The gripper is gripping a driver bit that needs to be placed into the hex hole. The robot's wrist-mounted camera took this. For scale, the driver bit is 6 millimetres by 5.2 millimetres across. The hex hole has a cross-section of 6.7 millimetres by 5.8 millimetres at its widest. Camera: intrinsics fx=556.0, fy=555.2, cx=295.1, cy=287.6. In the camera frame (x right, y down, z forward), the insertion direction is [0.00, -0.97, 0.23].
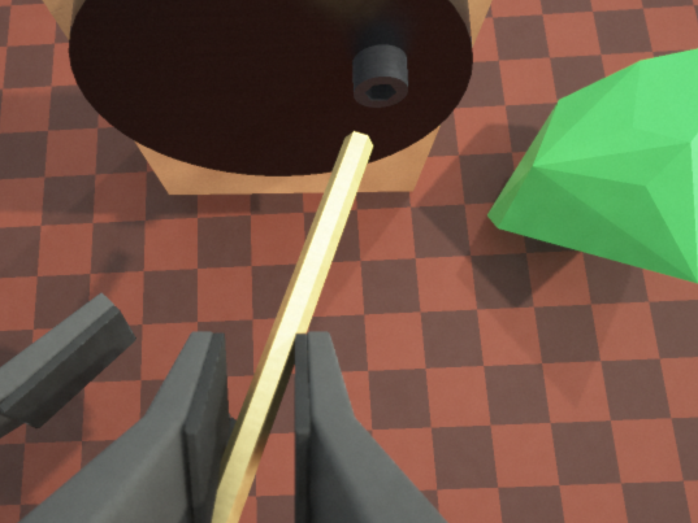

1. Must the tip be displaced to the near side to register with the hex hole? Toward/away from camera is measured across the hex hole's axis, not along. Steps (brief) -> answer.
Tip at (359, 140), hex hole at (380, 92)
Gap along the axis ≈ 10.2 mm
Pushed straight in, it lands at (358, 96)
Its miss has a component of 2.2 px to the far side
Scale that way ≈ 2.69 px/mm
Offset = 2.2 / 2.69 = 0.8 mm
Final answer: Yes
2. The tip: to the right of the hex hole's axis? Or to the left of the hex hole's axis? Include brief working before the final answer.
Tip at (359, 140), hex hole at (380, 92)
Gap along the axis ≈ 10.2 mm
Pushed straight in, it lands at (358, 96)
Its miss has a component of 22.5 px left
Scale that way ≈ 4.8 px/mm
Offset = 22.5 / 4.8 = 4.7 mm
Final answer: Left
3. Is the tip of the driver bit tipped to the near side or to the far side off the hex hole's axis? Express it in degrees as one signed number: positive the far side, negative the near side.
12
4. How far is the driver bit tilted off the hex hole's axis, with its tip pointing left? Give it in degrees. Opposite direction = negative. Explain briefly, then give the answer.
Tip at (359, 140)
50 mm back along its center line: (277, 361)
If it were straight, that would be at (366, 383)
The difference has a component of 83.8 px left
At about 5.51 px/mm, that's 83.8 / 5.51 = 15.2 mm
Its rear end leans asin(15.2 / 50) = 18° that way, so its tip points right
Final answer: -18
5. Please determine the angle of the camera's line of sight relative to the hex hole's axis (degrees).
57
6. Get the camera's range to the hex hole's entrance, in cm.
12.5 cm
